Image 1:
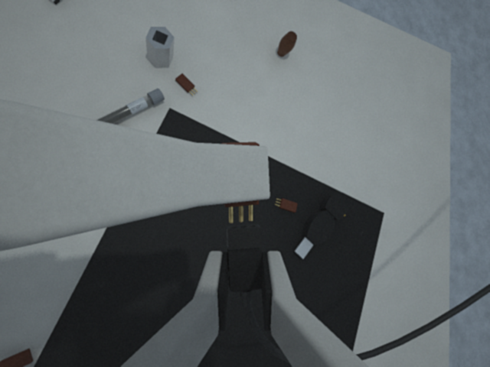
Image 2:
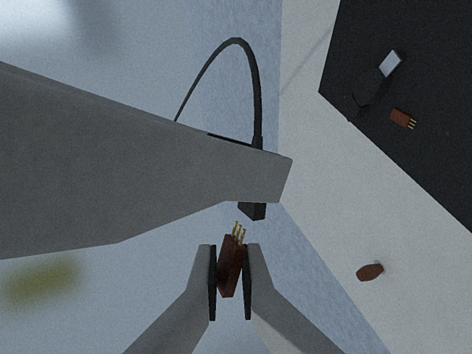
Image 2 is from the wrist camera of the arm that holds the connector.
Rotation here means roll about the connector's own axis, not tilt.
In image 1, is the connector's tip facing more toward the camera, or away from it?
away
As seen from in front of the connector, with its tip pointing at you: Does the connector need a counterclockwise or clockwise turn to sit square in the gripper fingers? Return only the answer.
clockwise
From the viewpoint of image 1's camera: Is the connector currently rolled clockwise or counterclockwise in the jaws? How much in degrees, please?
clockwise, 22.3 deg
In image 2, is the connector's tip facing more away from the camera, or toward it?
toward
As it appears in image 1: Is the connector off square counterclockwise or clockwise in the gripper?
clockwise
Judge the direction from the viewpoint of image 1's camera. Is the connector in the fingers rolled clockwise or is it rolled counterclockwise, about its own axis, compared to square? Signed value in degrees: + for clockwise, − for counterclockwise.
22.3
